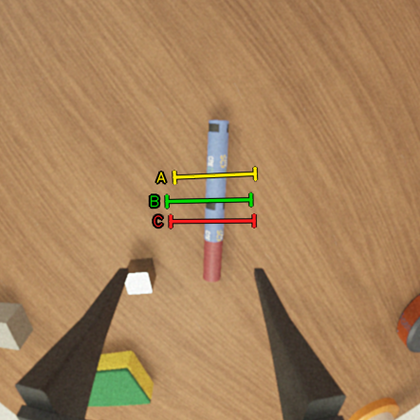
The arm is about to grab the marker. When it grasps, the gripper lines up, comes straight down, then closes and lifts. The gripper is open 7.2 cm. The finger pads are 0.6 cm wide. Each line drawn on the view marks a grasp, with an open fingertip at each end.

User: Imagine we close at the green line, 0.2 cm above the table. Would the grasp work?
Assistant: Yes
